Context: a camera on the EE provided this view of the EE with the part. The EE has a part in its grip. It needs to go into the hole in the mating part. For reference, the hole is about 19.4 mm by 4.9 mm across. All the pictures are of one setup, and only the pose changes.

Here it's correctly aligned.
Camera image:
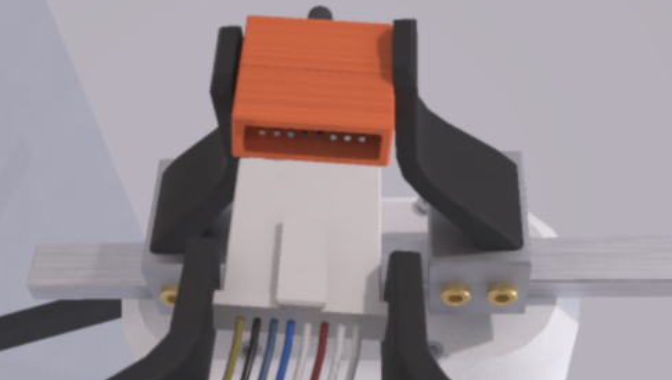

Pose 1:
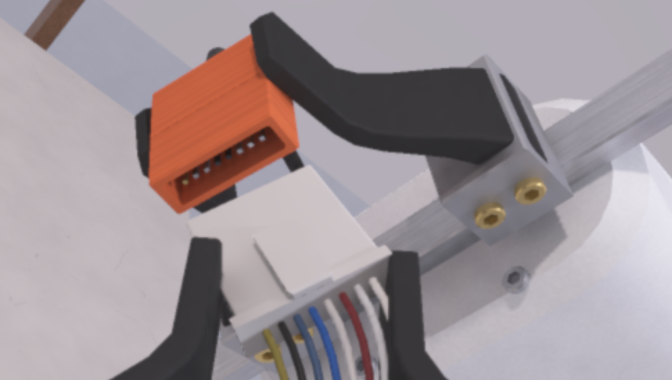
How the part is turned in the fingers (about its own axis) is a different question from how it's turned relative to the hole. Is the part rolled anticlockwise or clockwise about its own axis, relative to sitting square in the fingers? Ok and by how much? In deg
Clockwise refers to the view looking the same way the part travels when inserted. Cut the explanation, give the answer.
anticlockwise, 20°
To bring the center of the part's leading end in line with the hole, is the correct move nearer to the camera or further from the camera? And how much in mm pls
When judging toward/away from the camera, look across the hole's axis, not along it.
further, 2 mm
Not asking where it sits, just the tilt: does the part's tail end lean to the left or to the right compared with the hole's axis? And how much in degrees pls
right, 16°
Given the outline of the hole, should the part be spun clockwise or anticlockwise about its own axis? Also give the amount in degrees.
anticlockwise, 18°
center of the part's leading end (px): (252, 204)

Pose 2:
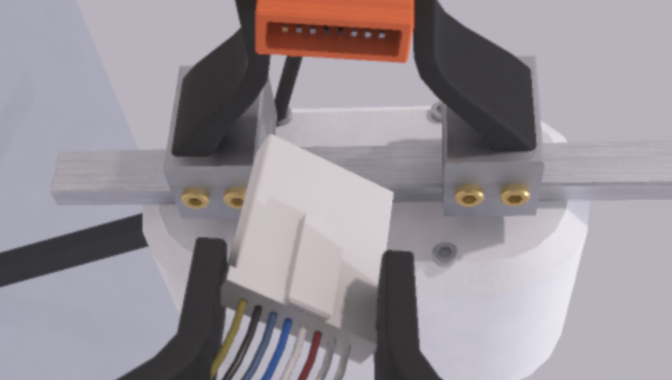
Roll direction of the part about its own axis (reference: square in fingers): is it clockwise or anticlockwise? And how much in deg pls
clockwise, 25°
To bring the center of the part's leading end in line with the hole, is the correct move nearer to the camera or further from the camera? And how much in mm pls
nearer, 6 mm
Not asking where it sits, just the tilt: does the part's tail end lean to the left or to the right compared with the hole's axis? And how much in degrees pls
left, 6°
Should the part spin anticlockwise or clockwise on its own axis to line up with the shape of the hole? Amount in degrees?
anticlockwise, 25°
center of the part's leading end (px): (325, 171)

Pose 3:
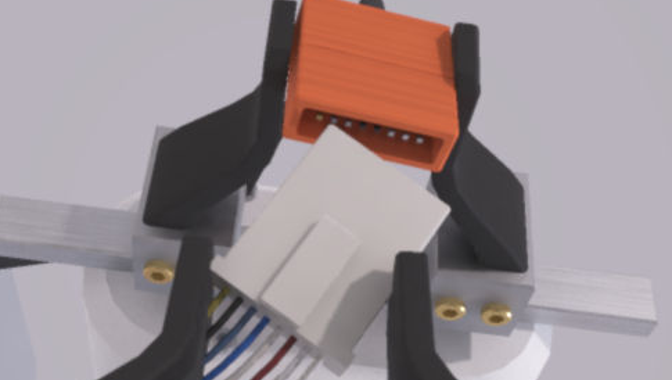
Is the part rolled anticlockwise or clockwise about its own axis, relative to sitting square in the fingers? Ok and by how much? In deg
clockwise, 9°
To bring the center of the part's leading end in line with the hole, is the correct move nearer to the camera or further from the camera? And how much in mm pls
nearer, 1 mm
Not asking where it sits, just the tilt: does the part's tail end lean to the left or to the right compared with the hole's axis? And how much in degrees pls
left, 32°
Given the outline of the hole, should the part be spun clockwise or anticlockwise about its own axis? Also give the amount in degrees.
anticlockwise, 2°
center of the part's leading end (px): (387, 171)

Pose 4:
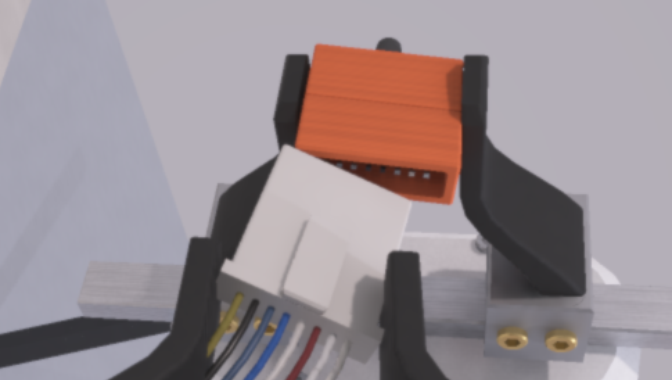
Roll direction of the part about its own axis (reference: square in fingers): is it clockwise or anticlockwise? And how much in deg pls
clockwise, 17°
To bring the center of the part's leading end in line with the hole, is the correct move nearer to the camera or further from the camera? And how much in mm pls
0 mm
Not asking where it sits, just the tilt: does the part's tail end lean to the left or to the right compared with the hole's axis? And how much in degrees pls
left, 8°
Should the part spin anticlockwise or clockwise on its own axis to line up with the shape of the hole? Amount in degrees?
anticlockwise, 16°
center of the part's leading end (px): (343, 182)

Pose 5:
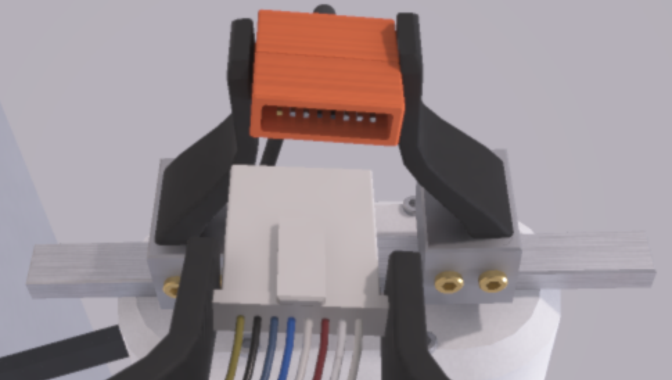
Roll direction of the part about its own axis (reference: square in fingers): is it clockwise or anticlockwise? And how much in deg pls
0°
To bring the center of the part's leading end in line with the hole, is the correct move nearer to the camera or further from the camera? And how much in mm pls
further, 2 mm
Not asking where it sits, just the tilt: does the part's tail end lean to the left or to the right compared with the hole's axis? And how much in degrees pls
0°
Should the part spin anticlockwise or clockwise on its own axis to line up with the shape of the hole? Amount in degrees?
clockwise, 2°
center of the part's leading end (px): (301, 178)

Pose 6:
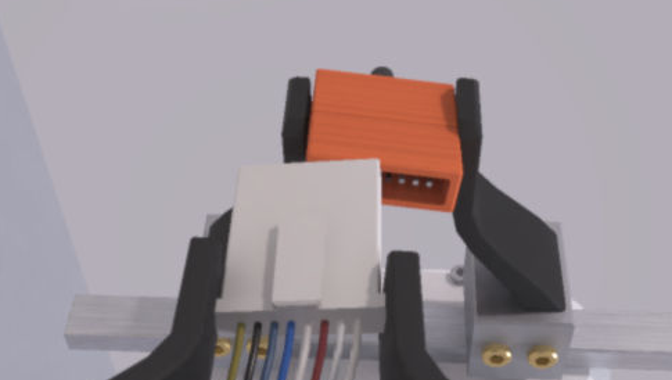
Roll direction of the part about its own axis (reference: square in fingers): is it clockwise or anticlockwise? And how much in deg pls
anticlockwise, 9°
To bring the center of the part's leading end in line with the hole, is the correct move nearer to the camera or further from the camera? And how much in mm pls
further, 7 mm
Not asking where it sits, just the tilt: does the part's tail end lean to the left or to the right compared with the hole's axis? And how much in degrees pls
right, 1°
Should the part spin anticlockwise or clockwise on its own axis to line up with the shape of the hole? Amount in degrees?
clockwise, 12°
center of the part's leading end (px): (309, 172)

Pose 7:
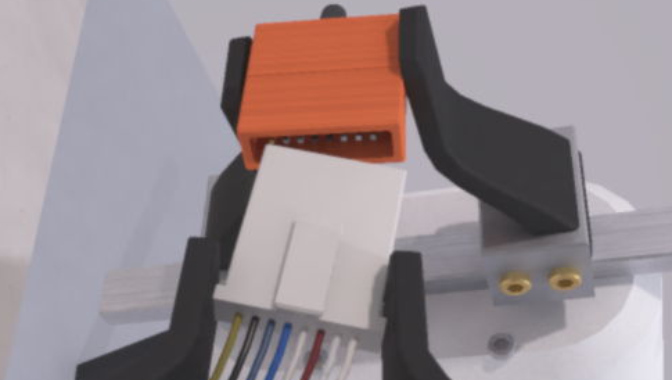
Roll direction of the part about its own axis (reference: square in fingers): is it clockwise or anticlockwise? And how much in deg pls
clockwise, 1°
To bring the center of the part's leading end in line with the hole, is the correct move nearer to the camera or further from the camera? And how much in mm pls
0 mm
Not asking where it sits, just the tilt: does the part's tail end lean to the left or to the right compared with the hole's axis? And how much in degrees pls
left, 7°
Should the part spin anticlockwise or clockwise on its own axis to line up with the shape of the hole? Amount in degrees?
anticlockwise, 12°
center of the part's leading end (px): (334, 166)
